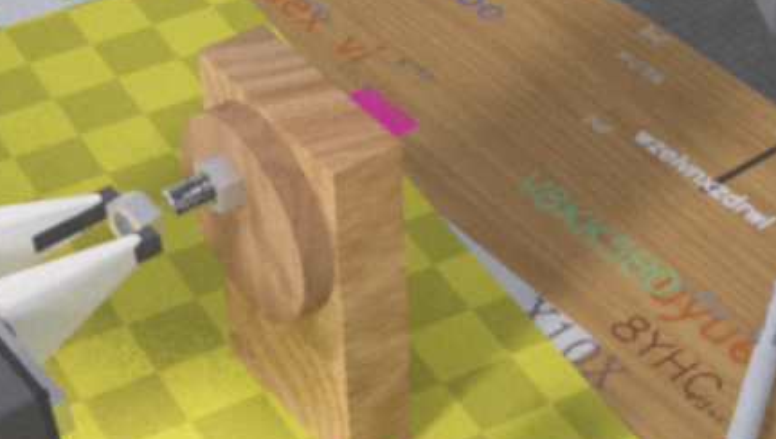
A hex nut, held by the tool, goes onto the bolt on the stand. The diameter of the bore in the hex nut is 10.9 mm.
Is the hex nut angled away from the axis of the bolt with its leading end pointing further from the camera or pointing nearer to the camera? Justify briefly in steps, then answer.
Leading end at (146, 213)
10 mm back along its center line: (121, 230)
If it were straight, that would be at (117, 226)
The difference has a component of 1.4 px nearer to the camera
At about 1.04 px/mm, that's 1.4 / 1.04 = 1.3 mm
Its tail end leans asin(1.3 / 10) = 7° that way, so its leading end points further from the camera
Answer: Further
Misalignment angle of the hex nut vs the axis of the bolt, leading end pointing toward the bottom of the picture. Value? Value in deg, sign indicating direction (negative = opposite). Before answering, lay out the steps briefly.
Leading end at (146, 213)
10 mm back along its center line: (121, 230)
If it were straight, that would be at (117, 226)
The difference has a component of 4.9 px toward the bottom of the picture
At about 3.33 px/mm, that's 4.9 / 3.33 = 1.5 mm
Its tail end leans asin(1.5 / 10) = 9° that way, so its leading end points toward the top of the picture
Answer: -9
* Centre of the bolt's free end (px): (167, 205)
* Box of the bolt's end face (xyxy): [159, 190, 175, 219]
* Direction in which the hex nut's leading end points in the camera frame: [0.65, -0.51, 0.57]
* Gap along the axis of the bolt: 7.2 mm
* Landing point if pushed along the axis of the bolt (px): (167, 204)
